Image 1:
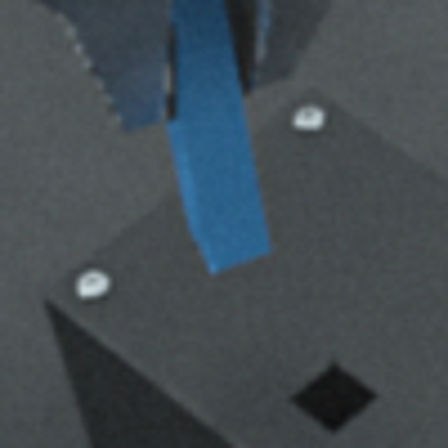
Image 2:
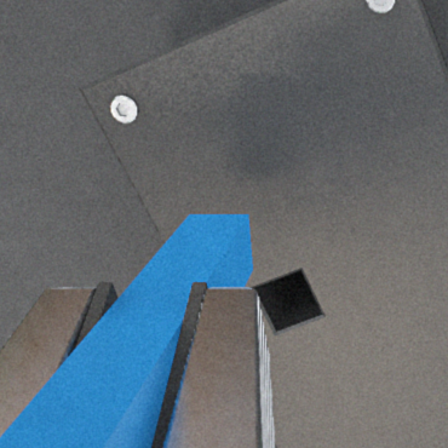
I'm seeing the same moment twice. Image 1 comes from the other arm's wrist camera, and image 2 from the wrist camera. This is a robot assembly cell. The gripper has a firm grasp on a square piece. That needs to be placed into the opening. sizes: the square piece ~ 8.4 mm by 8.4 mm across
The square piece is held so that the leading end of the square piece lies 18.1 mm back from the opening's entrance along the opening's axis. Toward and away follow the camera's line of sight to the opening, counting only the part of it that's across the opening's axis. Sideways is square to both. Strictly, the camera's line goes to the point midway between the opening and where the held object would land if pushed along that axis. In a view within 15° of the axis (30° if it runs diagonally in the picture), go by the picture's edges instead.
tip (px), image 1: (230, 241)
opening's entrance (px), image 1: (333, 395)
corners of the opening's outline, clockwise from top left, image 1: (288, 397), (334, 359), (379, 393), (333, 431)
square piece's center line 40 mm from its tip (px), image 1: (184, 21)
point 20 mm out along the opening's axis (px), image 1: (318, 303)
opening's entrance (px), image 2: (288, 302)
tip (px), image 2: (221, 242)
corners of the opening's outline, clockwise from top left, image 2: (253, 289), (300, 270), (322, 315), (276, 332)
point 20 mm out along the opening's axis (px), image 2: (270, 352)
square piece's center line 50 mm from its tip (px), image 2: (107, 417)
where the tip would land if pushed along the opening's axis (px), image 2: (244, 207)
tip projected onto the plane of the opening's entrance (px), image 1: (248, 325)
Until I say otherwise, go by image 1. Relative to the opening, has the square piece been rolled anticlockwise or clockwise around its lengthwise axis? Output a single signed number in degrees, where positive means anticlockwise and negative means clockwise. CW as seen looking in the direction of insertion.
-22
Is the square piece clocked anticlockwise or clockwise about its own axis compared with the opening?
clockwise
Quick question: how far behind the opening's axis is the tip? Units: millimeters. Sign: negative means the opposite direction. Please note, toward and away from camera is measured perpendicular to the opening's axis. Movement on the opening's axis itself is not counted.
14.9
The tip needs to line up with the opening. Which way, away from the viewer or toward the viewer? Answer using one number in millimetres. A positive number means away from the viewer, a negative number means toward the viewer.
-14.9
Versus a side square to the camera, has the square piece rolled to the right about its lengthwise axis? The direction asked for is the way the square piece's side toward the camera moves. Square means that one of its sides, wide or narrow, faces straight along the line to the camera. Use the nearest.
yes
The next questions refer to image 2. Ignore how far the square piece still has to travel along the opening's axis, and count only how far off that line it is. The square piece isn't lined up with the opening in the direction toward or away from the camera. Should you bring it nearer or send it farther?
Farther
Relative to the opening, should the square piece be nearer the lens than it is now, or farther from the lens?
Farther
